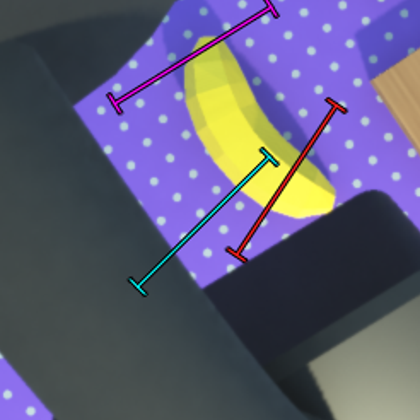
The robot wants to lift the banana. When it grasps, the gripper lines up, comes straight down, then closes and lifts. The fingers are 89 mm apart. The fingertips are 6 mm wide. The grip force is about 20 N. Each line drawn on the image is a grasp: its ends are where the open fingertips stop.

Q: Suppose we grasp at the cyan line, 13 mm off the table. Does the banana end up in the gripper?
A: No.
